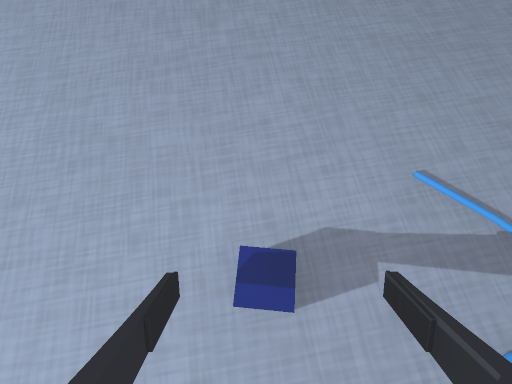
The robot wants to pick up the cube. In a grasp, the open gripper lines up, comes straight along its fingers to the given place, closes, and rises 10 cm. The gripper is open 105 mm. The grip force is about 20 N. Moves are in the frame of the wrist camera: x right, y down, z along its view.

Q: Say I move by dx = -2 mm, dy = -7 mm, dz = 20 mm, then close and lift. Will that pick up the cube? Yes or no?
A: No
